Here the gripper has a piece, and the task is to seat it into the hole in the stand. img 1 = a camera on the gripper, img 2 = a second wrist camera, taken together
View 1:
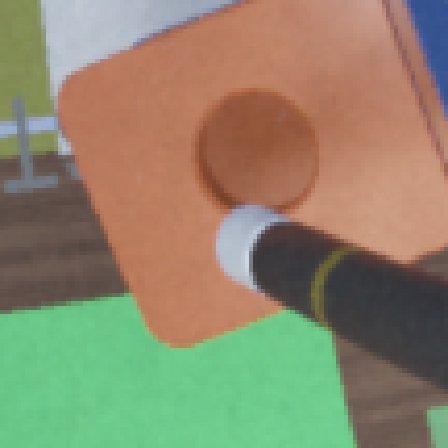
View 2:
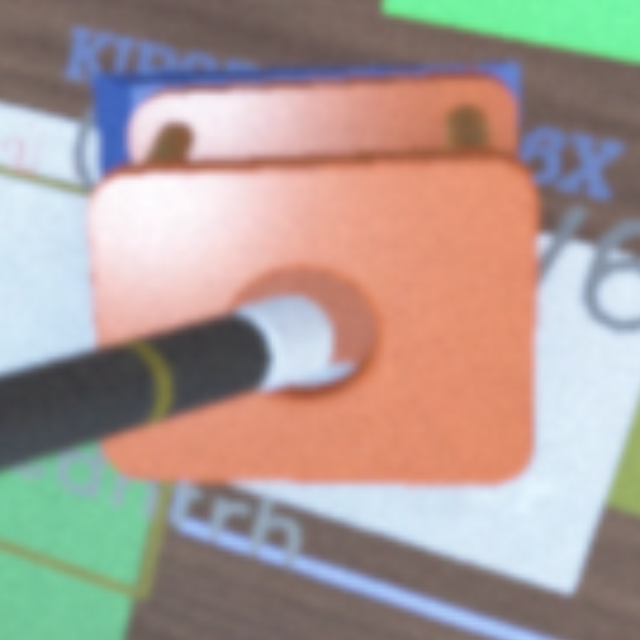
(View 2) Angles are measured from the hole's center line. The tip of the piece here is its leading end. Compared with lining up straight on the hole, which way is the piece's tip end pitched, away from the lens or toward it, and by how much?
Away from the lens, 3°

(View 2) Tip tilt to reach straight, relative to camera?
3° toward the camera.

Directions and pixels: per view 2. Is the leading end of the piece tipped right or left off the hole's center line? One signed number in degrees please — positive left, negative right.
-30

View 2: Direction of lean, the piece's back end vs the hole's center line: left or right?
Left

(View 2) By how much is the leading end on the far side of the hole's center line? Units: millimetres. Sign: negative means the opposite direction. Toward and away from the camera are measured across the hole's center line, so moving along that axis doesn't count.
-6.1

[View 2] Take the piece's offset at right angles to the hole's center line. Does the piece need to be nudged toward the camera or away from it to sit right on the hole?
Away from it
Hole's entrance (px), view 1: (254, 156)
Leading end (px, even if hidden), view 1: (248, 242)
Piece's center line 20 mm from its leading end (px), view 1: (322, 278)
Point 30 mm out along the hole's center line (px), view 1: (210, 216)
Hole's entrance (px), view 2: (301, 336)
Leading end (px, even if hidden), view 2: (299, 335)
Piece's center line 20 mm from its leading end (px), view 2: (177, 370)
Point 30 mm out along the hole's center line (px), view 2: (287, 437)
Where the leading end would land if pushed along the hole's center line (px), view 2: (306, 283)
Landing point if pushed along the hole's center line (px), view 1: (269, 205)

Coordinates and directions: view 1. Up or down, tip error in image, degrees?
Down 2°

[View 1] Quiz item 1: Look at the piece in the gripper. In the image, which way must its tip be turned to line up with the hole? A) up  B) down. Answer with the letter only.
A

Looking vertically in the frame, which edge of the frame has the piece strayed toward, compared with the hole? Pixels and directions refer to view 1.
The bottom edge

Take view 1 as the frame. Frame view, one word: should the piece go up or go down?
up
